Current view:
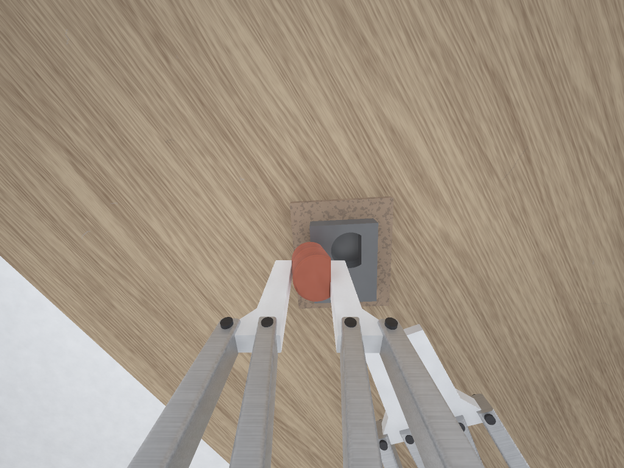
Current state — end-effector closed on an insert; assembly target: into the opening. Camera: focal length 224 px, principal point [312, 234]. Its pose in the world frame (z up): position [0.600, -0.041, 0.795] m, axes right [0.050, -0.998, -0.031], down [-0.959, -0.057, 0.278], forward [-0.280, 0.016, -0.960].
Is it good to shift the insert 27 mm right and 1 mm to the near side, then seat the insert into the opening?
No. Swing the insert's back end 9° left and 8° to the far side, pivoting on its tip. Turn it 3° counterclockwise, as seen from its back end. Then make that move, and slide it straight in.
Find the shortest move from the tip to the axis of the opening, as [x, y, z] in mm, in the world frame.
[6.5, -26.4, 0.0]
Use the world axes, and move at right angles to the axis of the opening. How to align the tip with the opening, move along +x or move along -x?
+x
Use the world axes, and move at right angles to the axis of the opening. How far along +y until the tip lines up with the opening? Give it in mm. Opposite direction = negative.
-26
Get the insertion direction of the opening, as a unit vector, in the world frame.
[0.00, 0.00, -1.00]
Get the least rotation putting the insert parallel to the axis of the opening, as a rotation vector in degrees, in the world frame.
[-7, -9, 0]
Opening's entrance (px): [350, 250]
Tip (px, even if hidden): [309, 259]
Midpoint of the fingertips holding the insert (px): [310, 267]
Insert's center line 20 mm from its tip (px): [313, 267]
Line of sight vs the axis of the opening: 22°
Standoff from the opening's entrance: 3 mm
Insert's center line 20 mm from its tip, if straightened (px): [308, 272]
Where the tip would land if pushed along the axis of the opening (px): [310, 257]
